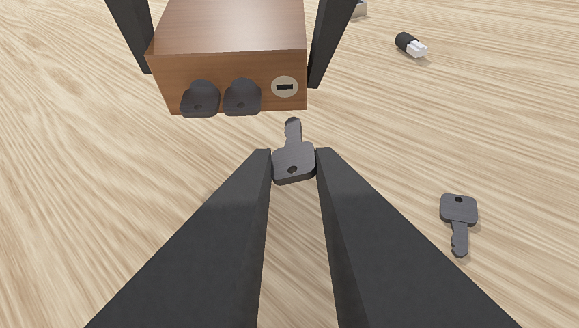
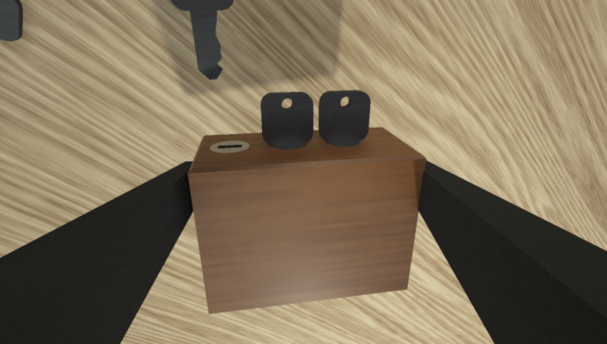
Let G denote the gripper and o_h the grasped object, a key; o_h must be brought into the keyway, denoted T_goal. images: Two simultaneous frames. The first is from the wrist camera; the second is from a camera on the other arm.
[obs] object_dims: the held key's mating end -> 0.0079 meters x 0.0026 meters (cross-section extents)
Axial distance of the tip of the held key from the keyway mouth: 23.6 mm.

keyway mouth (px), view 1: (284, 86)
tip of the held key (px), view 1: (292, 119)
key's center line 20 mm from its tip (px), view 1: (293, 147)
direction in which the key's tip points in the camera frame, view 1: [-0.02, -0.70, 0.72]
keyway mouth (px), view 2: (229, 146)
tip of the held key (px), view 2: (212, 78)
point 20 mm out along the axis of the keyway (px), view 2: (224, 89)
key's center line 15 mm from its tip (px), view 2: (206, 29)
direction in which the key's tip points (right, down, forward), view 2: [-0.02, 0.86, 0.52]
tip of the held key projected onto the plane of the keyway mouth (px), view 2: (219, 147)
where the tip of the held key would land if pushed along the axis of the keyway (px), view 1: (291, 86)

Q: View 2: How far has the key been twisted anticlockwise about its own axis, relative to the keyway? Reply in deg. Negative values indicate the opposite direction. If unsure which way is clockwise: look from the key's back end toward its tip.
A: 15

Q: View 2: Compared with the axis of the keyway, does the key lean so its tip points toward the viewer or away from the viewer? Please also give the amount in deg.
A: 8° away

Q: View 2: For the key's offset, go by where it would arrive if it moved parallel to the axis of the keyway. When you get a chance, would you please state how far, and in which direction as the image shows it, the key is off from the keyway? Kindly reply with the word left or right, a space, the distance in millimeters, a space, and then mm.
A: left 3.5 mm

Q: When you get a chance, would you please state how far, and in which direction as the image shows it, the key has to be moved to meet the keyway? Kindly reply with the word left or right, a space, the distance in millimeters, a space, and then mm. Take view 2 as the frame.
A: right 3.5 mm

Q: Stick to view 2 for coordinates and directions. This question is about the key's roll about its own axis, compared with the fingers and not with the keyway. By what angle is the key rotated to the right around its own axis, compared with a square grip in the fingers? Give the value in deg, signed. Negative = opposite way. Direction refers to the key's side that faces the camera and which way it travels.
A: 17

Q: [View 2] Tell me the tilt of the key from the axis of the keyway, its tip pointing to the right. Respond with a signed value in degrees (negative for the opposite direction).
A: 1
